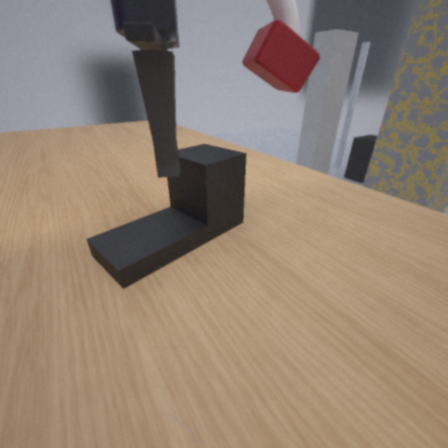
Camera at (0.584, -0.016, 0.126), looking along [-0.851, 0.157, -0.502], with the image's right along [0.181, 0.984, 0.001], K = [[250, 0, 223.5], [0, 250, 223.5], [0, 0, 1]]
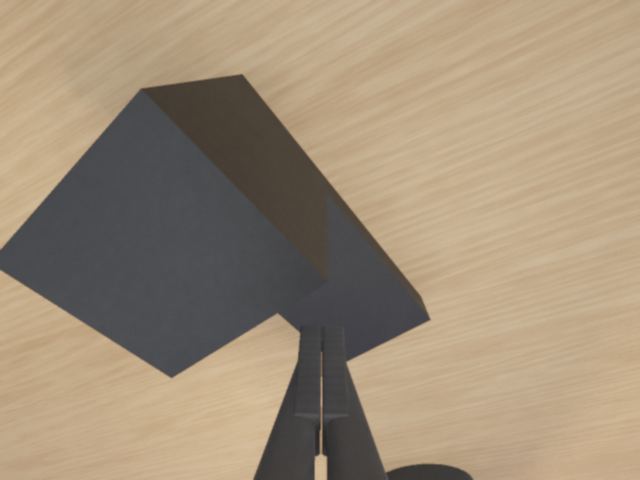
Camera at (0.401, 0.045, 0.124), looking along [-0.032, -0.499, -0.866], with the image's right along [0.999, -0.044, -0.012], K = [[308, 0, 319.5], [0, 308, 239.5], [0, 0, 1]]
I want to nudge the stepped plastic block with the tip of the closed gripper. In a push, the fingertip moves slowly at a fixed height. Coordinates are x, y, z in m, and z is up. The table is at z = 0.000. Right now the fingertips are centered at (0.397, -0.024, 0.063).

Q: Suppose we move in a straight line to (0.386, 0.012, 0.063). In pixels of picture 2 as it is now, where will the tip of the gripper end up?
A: (264, 233)

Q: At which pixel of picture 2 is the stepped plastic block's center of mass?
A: (256, 235)

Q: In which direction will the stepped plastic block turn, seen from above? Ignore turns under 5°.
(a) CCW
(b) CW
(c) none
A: a

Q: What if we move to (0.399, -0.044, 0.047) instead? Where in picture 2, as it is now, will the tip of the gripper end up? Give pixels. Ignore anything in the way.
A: (329, 346)
